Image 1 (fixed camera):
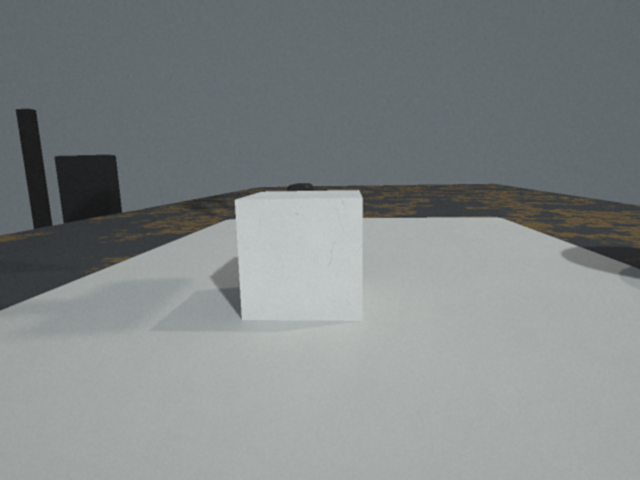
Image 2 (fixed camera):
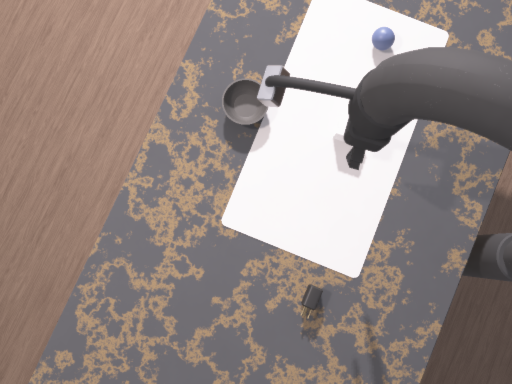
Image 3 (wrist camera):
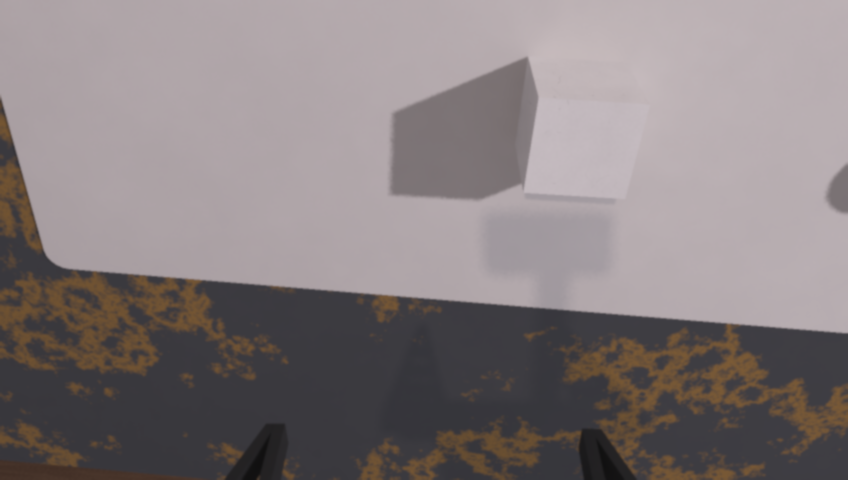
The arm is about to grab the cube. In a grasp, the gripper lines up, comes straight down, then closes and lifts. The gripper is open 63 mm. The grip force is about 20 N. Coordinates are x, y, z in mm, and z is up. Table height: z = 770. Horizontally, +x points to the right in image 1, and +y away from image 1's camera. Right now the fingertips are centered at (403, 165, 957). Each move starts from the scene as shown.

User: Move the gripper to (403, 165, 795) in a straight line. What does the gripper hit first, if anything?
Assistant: The cube

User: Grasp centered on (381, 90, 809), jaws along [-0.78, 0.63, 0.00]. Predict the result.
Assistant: It slips out as the fingers close.

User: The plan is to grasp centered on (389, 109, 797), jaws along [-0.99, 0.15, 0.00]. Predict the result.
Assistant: It's held firmly, and lifts cleanly.
